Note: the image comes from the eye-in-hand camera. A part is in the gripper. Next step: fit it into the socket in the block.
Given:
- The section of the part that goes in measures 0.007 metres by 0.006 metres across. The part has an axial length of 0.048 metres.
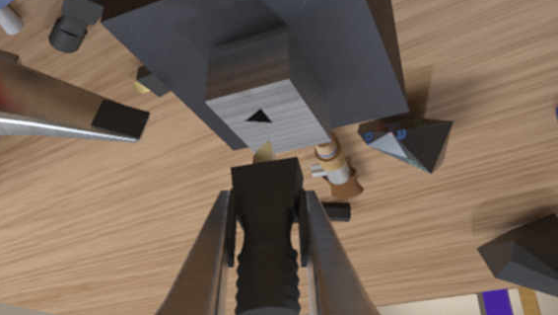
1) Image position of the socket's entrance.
(259, 117)

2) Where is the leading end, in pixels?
(267, 144)

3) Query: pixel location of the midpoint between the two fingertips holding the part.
(267, 203)

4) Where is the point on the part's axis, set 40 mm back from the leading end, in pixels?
(267, 279)

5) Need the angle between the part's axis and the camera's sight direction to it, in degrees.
47 degrees

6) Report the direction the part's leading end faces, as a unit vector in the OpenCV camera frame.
[0.00, -0.72, 0.69]

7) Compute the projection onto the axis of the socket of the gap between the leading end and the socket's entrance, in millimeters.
11.1 mm

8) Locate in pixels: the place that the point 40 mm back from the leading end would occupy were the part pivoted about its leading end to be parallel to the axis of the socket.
(265, 295)

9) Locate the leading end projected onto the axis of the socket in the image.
(258, 151)

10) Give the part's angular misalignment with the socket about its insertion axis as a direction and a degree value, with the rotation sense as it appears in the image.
clockwise 11 deg

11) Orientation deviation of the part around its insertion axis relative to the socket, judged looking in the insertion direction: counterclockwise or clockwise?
clockwise

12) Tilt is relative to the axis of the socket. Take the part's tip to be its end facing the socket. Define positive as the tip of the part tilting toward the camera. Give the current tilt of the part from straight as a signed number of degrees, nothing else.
-13

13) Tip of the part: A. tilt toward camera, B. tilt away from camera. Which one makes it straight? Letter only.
A

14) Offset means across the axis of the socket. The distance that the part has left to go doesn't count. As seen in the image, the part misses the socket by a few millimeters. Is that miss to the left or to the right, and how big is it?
To the right, 2.4 mm

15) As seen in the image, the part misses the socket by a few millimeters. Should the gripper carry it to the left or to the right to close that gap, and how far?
To the left, 2.4 mm

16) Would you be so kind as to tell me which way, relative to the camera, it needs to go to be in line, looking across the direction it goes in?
Away from the camera
